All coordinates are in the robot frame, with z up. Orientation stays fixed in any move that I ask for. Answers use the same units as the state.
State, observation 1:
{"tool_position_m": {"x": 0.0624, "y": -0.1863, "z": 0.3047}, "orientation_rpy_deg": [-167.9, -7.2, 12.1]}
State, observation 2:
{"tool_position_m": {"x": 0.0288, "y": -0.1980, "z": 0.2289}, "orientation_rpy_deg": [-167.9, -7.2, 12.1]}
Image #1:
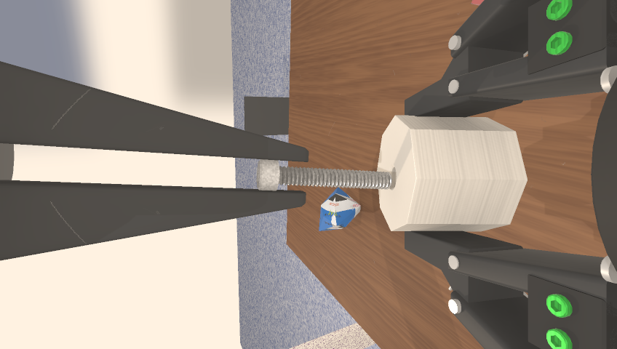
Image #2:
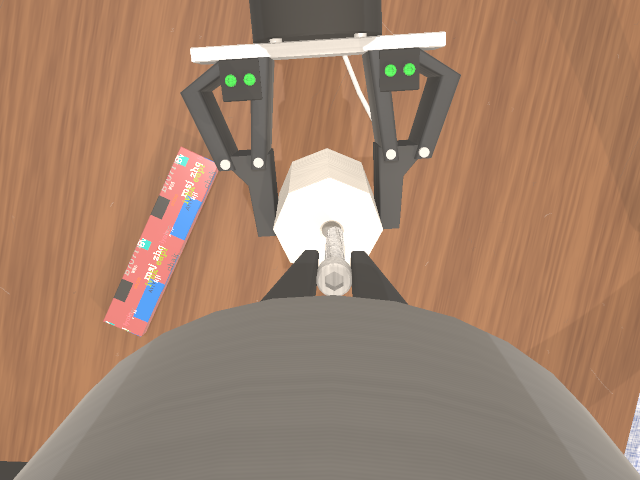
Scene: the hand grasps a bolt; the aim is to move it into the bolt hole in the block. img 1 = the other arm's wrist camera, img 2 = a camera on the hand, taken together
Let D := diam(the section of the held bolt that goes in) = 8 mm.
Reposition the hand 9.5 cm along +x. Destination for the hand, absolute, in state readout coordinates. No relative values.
{"x": 0.1238, "y": -0.1980, "z": 0.2289}
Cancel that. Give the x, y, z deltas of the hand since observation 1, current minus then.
{"x": -0.0336, "y": -0.0117, "z": -0.0758}
